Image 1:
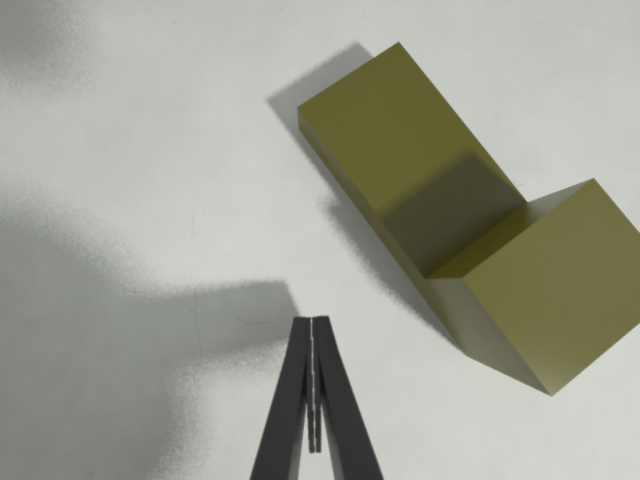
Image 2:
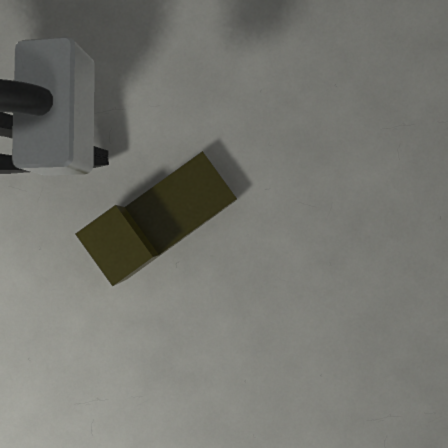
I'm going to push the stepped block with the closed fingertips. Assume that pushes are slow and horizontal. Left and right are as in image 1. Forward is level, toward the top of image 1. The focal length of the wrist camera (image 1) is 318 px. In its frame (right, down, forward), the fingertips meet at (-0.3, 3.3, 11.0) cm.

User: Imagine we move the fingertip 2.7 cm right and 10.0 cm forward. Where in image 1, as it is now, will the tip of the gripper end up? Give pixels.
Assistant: (382, 71)

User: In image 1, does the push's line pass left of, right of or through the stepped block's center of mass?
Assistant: Left of it

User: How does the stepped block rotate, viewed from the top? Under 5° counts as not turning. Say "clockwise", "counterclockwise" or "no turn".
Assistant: clockwise

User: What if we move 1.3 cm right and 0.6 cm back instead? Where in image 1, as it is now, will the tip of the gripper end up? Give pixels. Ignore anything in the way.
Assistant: (348, 353)

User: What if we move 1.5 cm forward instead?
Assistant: (312, 293)
